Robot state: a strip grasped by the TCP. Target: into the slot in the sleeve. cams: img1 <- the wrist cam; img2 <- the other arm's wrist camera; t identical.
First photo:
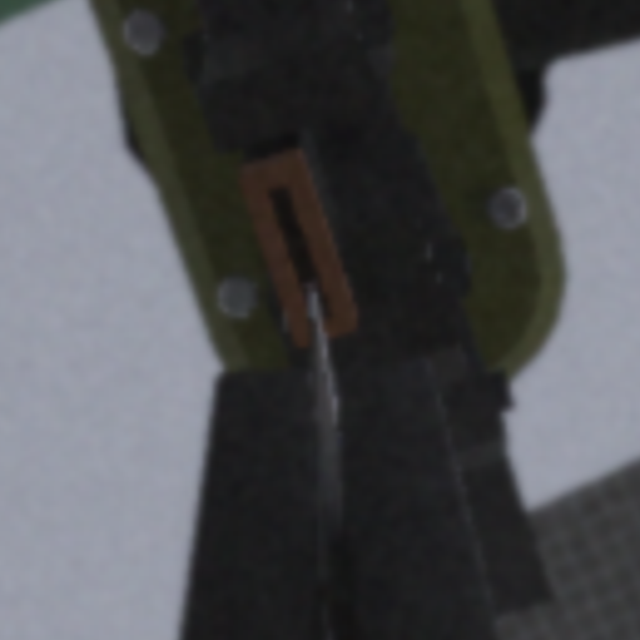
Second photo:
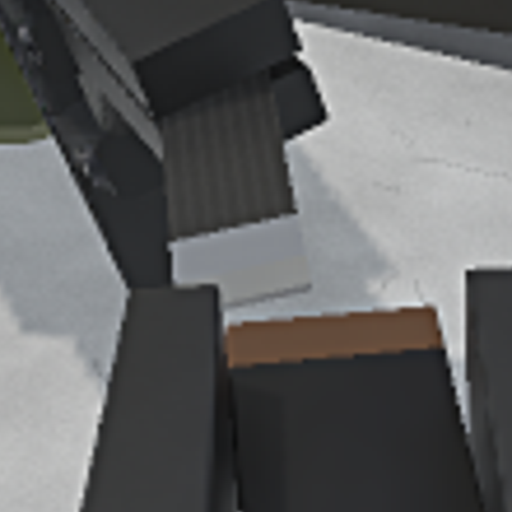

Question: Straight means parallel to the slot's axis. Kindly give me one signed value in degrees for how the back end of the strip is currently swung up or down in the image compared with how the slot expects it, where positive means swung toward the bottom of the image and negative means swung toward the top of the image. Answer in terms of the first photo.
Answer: +2°
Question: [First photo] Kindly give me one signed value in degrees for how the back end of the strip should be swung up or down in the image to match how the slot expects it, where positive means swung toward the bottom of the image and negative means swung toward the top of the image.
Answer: -2°
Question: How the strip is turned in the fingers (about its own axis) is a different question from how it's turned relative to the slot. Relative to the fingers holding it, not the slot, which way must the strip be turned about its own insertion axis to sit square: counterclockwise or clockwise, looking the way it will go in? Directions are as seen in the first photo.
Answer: Clockwise
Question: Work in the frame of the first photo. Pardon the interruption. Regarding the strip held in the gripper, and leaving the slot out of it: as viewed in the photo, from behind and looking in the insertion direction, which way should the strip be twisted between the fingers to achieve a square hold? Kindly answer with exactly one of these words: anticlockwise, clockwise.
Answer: clockwise
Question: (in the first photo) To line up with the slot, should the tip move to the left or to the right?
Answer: Left
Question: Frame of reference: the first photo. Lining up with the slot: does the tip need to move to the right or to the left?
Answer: Left
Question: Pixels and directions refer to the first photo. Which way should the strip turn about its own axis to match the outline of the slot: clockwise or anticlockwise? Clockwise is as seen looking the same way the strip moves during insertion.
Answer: Anticlockwise
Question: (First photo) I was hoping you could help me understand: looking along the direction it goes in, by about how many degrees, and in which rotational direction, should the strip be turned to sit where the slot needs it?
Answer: 8° counterclockwise
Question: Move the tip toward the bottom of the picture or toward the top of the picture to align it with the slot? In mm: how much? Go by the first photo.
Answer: 5.3 mm up
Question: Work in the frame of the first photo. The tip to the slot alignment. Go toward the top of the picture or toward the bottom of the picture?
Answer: Up
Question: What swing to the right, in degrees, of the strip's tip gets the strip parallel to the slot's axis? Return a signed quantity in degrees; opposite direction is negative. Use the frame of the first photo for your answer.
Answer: 0
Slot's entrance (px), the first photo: (299, 254)
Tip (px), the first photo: (321, 343)
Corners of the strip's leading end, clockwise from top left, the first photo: (306, 282), (314, 281), (337, 403), (329, 404)
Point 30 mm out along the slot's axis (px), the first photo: (301, 350)
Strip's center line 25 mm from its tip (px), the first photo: (327, 450)
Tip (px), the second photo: (245, 302)
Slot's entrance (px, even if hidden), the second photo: (333, 346)
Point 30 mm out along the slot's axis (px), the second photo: (301, 138)
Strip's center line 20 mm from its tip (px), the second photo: (225, 168)
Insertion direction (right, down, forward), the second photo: [0.15, 0.58, -0.80]
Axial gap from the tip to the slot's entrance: 6.7 mm
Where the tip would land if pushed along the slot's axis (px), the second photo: (249, 356)
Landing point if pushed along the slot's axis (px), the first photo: (320, 322)
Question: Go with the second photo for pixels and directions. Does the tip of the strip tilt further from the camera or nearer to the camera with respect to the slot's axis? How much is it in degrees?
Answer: 1° nearer
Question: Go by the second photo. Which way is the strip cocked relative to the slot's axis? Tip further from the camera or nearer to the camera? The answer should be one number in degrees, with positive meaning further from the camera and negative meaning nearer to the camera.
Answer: -1
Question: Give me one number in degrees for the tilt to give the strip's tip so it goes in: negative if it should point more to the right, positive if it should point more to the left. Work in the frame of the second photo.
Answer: +2°
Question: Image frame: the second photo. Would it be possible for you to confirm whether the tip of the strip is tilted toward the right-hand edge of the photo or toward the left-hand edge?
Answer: It is tilted toward the right-hand edge.
